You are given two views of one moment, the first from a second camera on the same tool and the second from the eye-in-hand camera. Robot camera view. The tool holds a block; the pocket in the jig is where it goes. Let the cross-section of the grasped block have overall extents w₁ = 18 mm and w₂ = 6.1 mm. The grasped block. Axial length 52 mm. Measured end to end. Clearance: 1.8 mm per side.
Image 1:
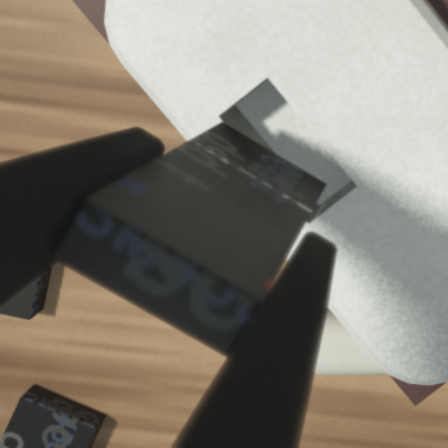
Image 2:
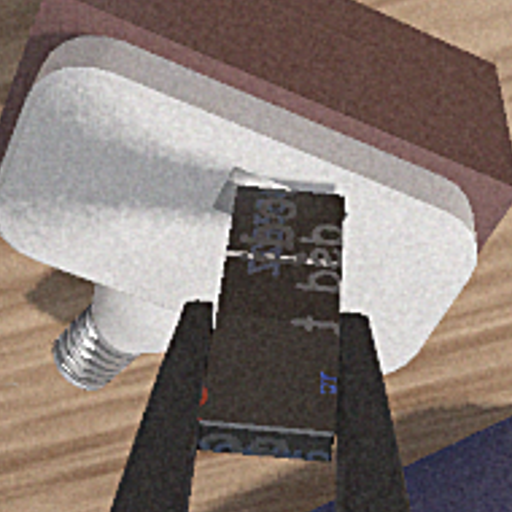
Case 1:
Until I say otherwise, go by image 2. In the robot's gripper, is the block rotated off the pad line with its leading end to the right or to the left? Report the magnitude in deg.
Right, 1 degree
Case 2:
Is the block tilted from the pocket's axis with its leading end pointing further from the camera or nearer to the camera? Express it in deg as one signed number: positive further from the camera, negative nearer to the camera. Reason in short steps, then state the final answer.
If it were straight, the block would be seen about 34° from end-on
It's seen about 38° from end-on
Its rear end leans 38 - 34 = 4° further from the camera, so its leading end points nearer to the camera
=> -4
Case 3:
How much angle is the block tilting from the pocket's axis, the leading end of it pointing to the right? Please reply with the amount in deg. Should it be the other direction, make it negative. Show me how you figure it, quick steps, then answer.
Leading end at (290, 202)
50 mm back along its center line: (266, 432)
If it were straight, that would be at (270, 416)
The difference has a component of 2.2 px to the left
At about 7.55 px/mm, that's 2.2 / 7.55 = 0.3 mm
Its rear end leans asin(0.3 / 50) = 0° that way
=> 0
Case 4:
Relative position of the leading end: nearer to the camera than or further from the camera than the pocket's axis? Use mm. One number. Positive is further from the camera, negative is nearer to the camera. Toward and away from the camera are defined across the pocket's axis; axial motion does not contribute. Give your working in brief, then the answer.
Image 2: leading end at (290, 202), pocket at (280, 210)
Image 1: leading end at (264, 169), pocket at (288, 151)
Let g be the gap along the axis, d the offset away from image 2's camera, and s the offset to the right in image 2
s ≈ 1.4 mm
In image 2 it looks -1.5 mm out along the axis: 0.57 g + 0.82 d - 0.01 s = -1.5
In image 1 it looks 4.2 mm out along the axis: 0.28 g - 0.95 d + 0.16 s = 4.2
Solving: g = 2.4 mm, d = -3.5 mm
=> -3.5
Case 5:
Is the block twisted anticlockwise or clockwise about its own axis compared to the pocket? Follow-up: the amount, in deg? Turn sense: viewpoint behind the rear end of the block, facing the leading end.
Anticlockwise, 20 degrees
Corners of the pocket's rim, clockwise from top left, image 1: (218, 116), (267, 77), (357, 186), (308, 224)
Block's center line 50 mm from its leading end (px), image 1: (162, 273)
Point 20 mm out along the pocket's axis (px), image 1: (258, 185)
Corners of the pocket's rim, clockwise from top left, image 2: (233, 165), (349, 212), (325, 252), (211, 208)
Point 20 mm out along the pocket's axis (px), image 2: (273, 283)
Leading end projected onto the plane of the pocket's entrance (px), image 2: (290, 194)
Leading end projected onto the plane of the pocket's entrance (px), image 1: (268, 165)
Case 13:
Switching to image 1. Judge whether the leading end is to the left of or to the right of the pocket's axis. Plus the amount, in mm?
Left, 3.1 mm
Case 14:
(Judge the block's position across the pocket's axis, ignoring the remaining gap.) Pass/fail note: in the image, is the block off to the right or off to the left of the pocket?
Off to the left
